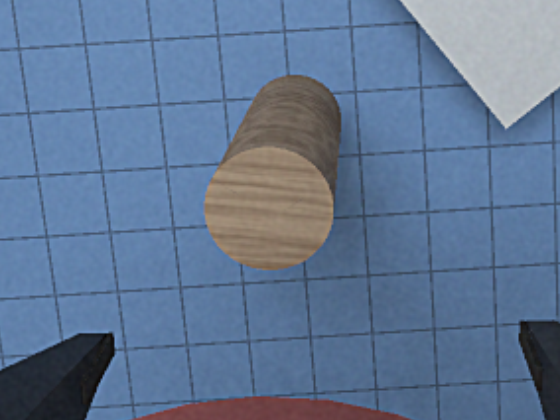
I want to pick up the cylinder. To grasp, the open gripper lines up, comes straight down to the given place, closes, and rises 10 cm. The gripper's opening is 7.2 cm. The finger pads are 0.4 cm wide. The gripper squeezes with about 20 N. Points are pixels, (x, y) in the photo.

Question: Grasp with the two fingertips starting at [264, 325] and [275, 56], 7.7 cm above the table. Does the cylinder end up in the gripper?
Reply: Yes.
